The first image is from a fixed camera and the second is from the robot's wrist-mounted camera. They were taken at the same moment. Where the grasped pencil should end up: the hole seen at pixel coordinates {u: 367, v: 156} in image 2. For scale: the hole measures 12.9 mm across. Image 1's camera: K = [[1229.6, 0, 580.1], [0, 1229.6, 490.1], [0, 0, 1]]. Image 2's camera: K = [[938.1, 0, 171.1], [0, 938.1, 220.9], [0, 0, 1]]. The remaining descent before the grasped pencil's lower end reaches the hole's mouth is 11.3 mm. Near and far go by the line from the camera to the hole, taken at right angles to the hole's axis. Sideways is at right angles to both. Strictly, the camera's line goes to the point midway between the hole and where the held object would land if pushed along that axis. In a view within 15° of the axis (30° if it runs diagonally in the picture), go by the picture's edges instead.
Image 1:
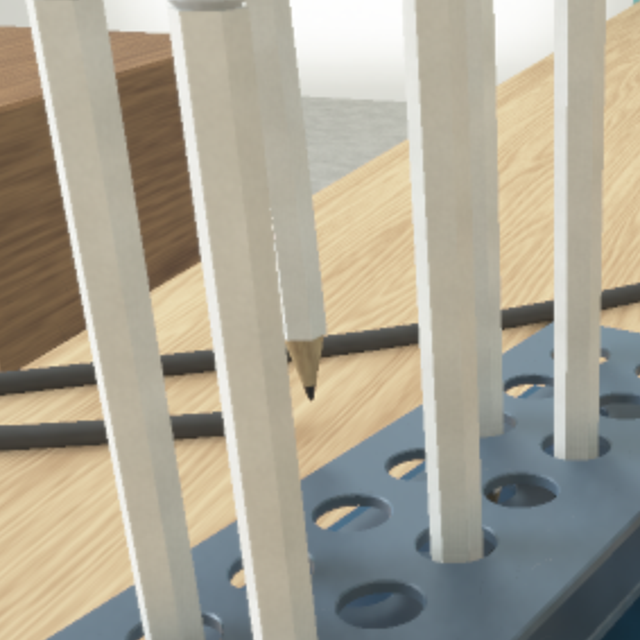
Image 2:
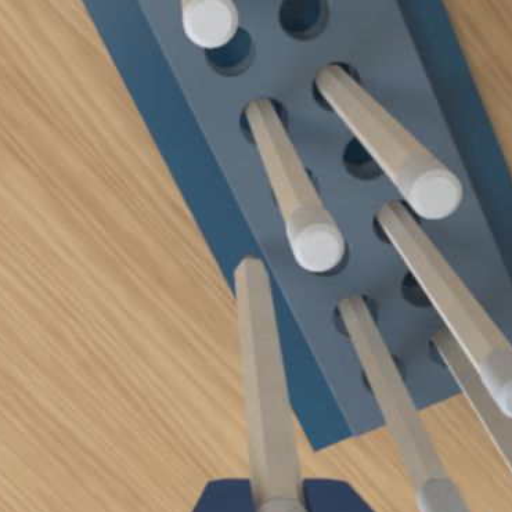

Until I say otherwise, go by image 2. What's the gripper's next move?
Shift the grasped pencil 38.6 mm to the right and 7.2 mm toward the viewer. Then slide it straight in.
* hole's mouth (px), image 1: (520, 489)
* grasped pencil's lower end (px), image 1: (311, 400)
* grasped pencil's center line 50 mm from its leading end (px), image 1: (276, 108)
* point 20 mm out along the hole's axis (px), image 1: (519, 382)
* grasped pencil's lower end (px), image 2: (248, 254)
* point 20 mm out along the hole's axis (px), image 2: (384, 177)
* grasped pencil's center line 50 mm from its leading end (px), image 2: (259, 339)
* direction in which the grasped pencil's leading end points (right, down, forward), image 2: [0.03, -0.32, 0.95]
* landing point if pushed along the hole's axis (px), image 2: (245, 240)
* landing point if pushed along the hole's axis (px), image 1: (317, 457)
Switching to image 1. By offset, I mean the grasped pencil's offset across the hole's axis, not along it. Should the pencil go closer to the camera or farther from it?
Closer
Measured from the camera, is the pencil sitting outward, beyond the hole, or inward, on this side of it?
Outward
